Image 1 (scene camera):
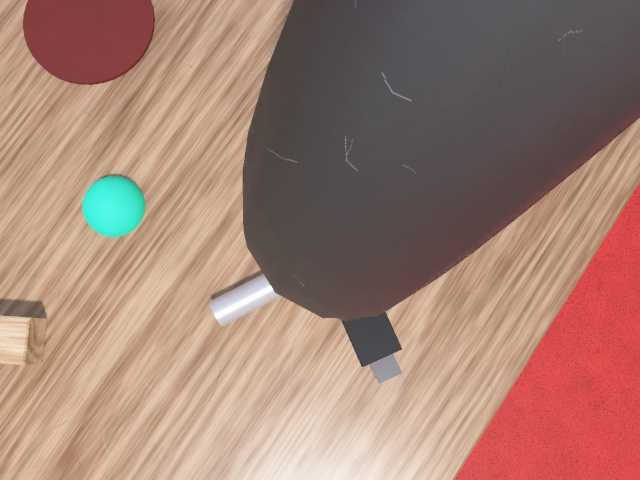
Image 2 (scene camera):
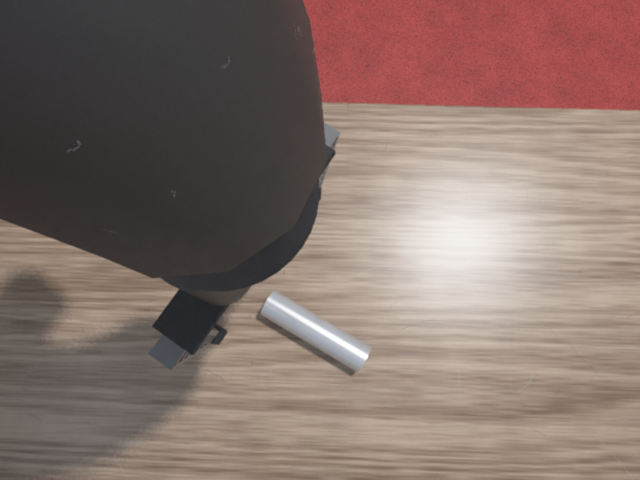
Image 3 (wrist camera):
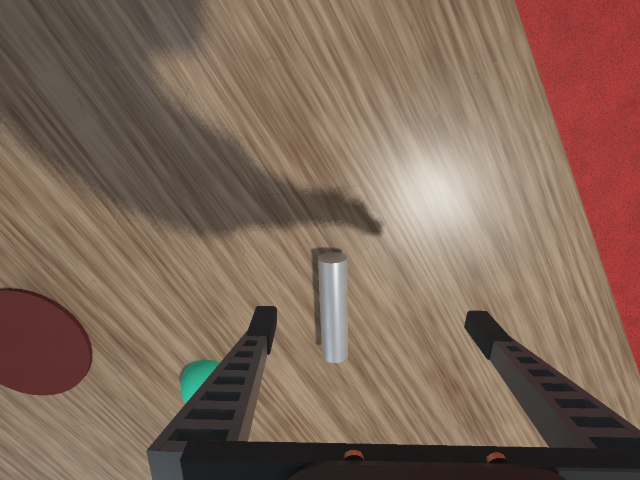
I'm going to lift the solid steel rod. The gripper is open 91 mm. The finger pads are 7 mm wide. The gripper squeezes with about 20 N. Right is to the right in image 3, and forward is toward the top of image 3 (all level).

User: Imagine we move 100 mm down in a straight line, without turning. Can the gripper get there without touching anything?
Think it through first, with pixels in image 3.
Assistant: Path of the gripper's tip: (371, 317) to (352, 245)
Height above the table: 93 mm to -7 mm
After 94 mm, a finger hits the table at (280, 241).
Answer: No
